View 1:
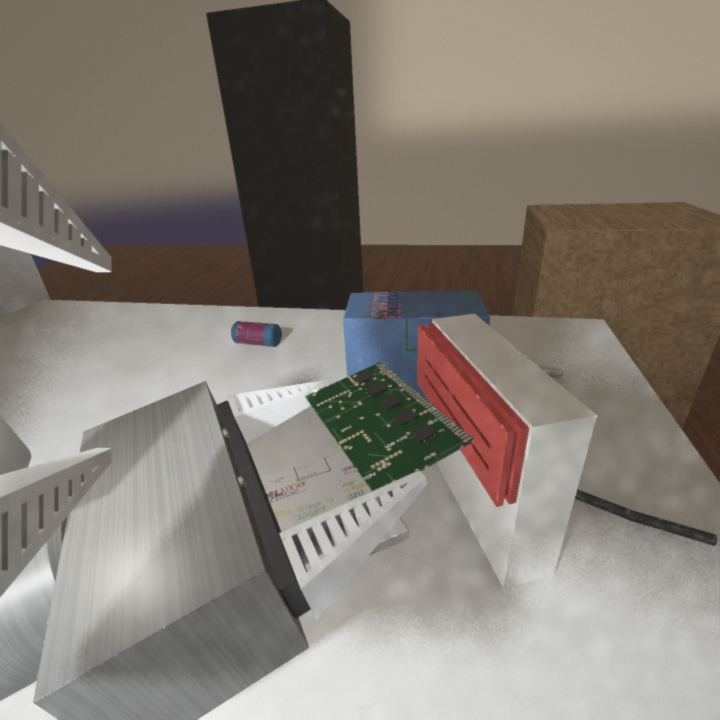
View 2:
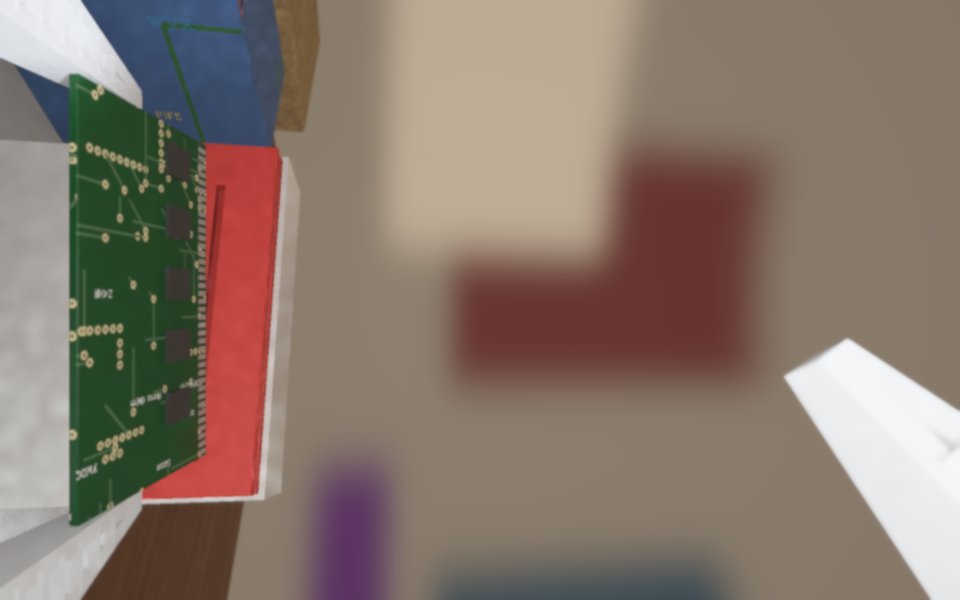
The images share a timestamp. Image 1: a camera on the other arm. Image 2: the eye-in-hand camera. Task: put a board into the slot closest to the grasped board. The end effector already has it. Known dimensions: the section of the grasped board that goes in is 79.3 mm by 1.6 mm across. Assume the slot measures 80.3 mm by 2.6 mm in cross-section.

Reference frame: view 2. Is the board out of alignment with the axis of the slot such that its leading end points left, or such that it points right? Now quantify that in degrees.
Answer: 9 degrees right
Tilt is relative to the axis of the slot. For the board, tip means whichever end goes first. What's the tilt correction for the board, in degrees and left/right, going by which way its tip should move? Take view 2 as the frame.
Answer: 9° left
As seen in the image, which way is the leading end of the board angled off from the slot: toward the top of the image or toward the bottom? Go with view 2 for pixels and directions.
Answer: top
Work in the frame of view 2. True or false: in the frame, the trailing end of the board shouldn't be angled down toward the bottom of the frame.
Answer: True
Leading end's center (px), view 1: x=420, y=395
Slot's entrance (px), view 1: x=452, y=396
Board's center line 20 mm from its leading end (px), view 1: x=384, y=412
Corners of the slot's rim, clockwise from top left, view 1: x=425, y=357, x=490, y=444, x=489, y=449, x=425, y=361
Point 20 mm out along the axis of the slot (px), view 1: x=414, y=402
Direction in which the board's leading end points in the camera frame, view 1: [0.88, -0.39, 0.28]
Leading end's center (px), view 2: x=203, y=299
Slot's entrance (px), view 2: x=207, y=314
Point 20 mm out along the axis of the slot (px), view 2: x=184, y=296
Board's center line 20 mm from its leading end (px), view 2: x=159, y=299
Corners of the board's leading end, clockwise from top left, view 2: x=200, y=152, x=206, y=152, x=206, y=447, x=200, y=447
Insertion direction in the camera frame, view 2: [-0.16, 0.25, 0.95]
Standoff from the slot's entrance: 17 mm
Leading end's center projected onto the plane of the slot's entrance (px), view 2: x=221, y=314
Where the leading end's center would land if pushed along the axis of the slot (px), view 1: x=453, y=389
